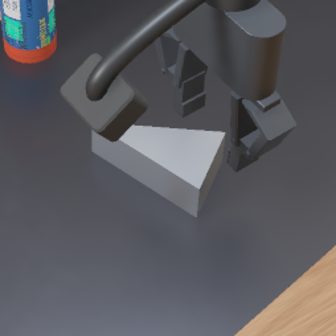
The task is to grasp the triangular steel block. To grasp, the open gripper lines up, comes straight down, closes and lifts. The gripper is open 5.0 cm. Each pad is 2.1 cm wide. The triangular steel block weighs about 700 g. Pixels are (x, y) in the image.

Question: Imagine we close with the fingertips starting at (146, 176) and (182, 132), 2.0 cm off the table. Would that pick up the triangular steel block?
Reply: Yes
